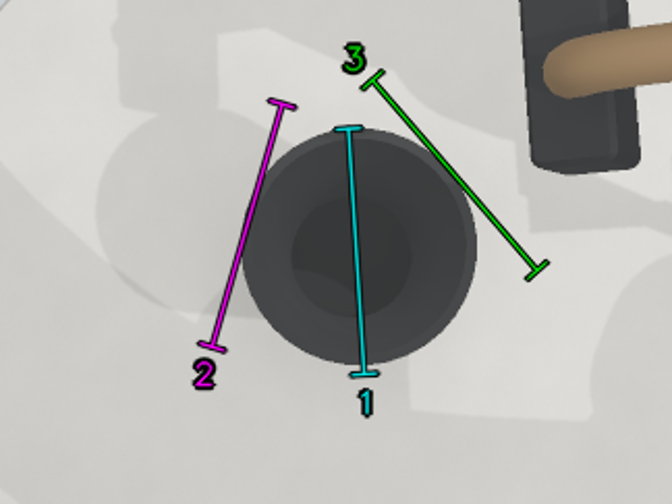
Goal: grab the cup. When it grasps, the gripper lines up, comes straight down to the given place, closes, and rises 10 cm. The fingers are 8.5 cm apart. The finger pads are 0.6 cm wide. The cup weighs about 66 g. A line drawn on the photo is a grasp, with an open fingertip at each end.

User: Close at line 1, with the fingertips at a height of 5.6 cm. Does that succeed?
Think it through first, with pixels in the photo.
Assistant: Open fingertips: [348, 128] and [364, 374]
Way in: clear.
The fingers overlap it by 4.1 cm from their tips.
Width at the pads: 6.9 cm
Once gripped, the pads press on it head-on.
Weight: about 66 g
Center of mass: [354, 252], 0.1 cm horizontally from the middle of where it's gripped
The pads can hold that.
Answer: Yes.
